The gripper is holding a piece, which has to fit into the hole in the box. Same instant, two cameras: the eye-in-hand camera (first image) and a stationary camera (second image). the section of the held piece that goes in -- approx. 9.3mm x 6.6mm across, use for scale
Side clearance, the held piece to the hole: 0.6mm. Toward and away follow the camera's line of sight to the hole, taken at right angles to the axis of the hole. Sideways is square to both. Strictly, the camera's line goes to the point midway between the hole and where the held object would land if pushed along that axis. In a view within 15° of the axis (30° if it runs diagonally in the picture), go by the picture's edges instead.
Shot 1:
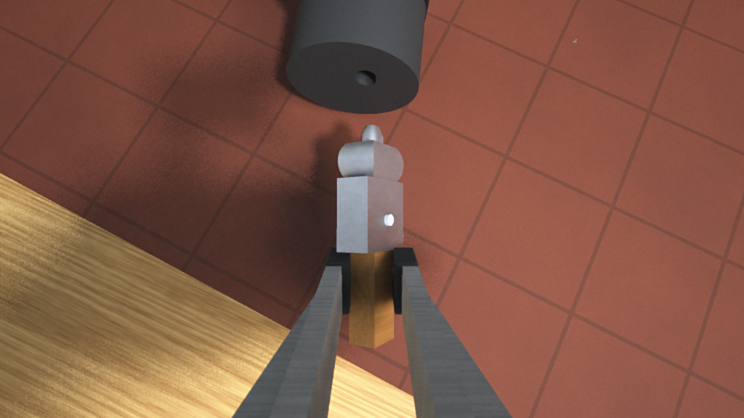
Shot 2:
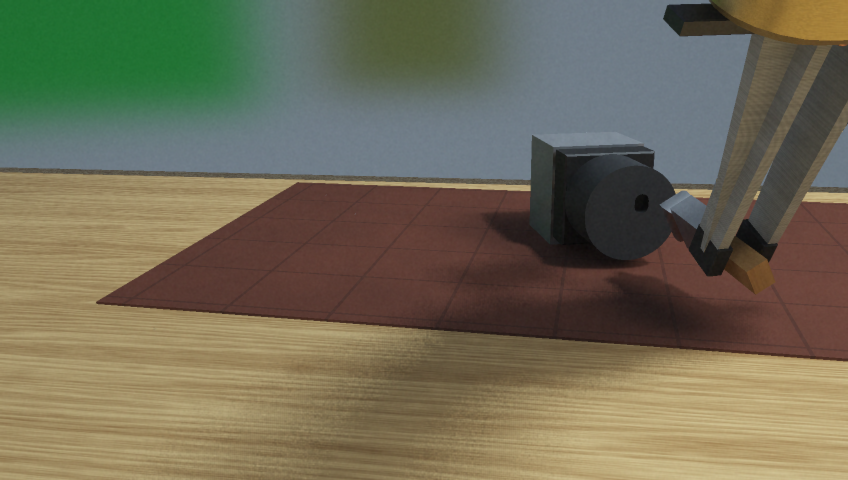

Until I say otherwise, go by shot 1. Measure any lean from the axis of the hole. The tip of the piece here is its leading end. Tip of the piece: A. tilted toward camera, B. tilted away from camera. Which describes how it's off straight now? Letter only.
A
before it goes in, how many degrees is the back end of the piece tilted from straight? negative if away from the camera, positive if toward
-10°
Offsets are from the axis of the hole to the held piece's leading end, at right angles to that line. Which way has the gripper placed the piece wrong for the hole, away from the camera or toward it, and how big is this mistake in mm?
Toward the camera, 4.4 mm.
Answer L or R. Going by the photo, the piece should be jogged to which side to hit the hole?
L
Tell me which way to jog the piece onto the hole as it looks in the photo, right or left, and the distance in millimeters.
Left, 4.4 millimeters
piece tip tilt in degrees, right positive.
-7
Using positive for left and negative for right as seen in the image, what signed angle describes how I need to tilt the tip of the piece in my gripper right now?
-7°
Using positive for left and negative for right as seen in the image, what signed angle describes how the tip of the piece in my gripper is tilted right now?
7°
